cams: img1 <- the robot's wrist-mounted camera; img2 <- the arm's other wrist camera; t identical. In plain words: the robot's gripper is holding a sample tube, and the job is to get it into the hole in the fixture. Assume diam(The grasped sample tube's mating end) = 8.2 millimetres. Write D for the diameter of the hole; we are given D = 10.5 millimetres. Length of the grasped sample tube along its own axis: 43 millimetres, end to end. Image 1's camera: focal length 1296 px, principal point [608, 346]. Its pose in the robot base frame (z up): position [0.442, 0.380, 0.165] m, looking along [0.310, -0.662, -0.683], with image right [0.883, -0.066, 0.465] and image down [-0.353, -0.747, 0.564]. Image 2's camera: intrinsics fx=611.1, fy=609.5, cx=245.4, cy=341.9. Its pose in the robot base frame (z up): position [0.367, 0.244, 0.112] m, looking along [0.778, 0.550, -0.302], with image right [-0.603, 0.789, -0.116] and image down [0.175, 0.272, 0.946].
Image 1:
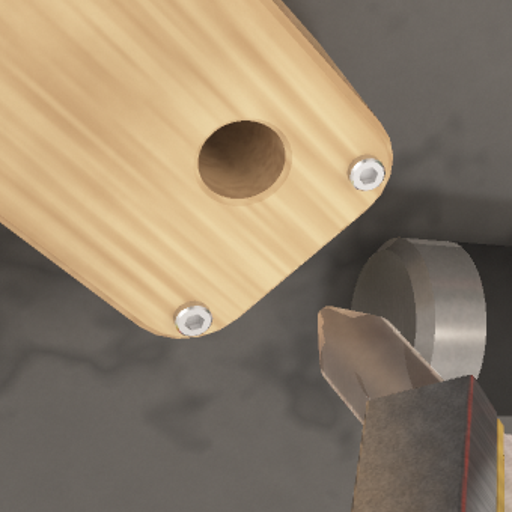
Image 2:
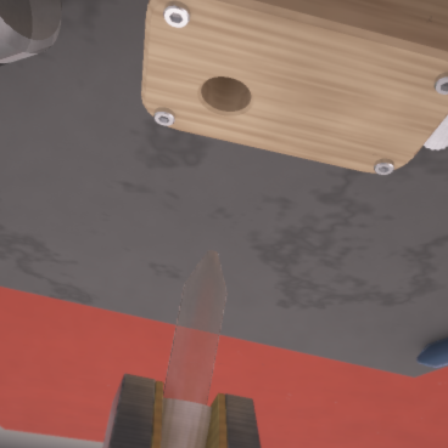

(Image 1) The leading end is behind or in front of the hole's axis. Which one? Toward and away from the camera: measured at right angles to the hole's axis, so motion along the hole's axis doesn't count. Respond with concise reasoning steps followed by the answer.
Image 1: leading end at [326, 315], hole at [243, 162]
Image 2: leading end at [212, 252], hole at [225, 97]
Let g be the gap along the axis, d the offset away from image 1's camera, and s the offset to the right in image 1
s ≈ -0.5 mm
In image 1 it looks 16.8 mm out along the axis: 0.52 g + 0.85 d = 16.8
In image 2 it looks 27.5 mm out along the axis: 0.78 g - 0.2 d + 0.6 s = 27.5
Solving: g = 35.2 mm, d = -1.8 mm
So: in front
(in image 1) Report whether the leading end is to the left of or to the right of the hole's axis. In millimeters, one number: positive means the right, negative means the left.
-0.5
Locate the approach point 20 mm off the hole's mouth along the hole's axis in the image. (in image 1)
[293, 248]
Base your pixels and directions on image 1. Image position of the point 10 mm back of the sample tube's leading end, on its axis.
[371, 365]
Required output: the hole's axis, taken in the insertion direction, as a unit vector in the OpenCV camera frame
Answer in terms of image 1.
[-0.46, -0.56, 0.68]
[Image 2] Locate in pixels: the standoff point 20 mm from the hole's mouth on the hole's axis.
[212, 180]
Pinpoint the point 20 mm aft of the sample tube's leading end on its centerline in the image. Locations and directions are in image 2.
[193, 354]
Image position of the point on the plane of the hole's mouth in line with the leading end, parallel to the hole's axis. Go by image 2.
[235, 99]
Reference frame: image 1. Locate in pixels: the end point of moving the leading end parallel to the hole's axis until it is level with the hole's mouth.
[233, 152]
